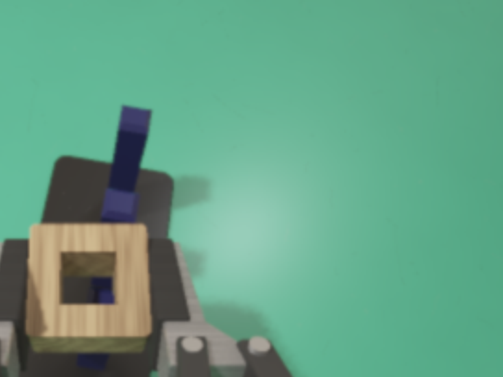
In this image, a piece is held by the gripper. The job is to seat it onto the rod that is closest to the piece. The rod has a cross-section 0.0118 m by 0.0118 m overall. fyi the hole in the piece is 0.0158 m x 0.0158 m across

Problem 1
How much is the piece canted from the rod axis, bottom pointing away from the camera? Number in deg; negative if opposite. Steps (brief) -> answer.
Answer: If it were straight, the piece would be seen about 21° from end-on
It's seen about 20° from end-on
Its back end leans 21 - 20 = 1° nearer to the camera, so its bottom points further from the camera
=> 1
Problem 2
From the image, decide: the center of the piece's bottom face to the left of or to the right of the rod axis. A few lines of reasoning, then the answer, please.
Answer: Bottom at (88, 299), rod at (104, 304)
Gap along the axis ≈ 3.3 mm
Pushed straight on, it lands at (87, 303)
Its miss has a component of 16.7 px to the left
Scale that way ≈ 3.2 px/mm
Offset = 16.7 / 3.2 = 5.2 mm
=> left
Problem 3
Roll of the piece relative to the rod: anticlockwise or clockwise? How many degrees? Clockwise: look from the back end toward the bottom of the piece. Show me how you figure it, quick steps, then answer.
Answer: Across its bottom, its midline runs from (34, 299) to (142, 299)
Matched to the rod, that would run from (35, 291) to (141, 308)
So it's rolled about 10° anticlockwise
=> 10° anticlockwise
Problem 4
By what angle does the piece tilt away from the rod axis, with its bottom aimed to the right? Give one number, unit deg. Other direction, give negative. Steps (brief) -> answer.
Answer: Bottom at (88, 299)
10 mm back along its center line: (88, 288)
If it were straight, that would be at (90, 287)
The difference has a component of 1.8 px to the left
At about 3.47 px/mm, that's 1.8 / 3.47 = 0.5 mm
Its back end leans asin(0.5 / 10) = 3° that way, so its bottom points to the right
=> 3
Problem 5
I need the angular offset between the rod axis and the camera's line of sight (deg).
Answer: 21
